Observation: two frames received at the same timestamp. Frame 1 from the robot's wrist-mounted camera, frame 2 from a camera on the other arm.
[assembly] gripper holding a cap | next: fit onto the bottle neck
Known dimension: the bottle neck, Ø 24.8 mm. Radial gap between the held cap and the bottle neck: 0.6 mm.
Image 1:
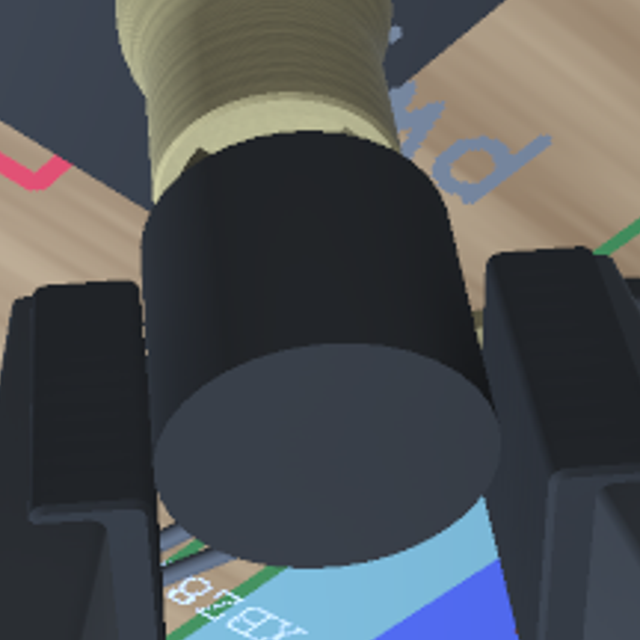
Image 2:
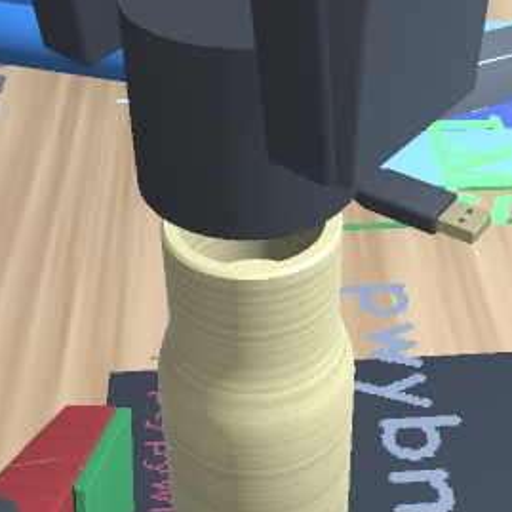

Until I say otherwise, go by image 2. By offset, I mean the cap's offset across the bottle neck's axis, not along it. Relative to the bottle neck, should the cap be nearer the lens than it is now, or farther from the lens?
Nearer
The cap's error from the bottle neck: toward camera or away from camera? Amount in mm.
Away from camera, 1.1 mm.
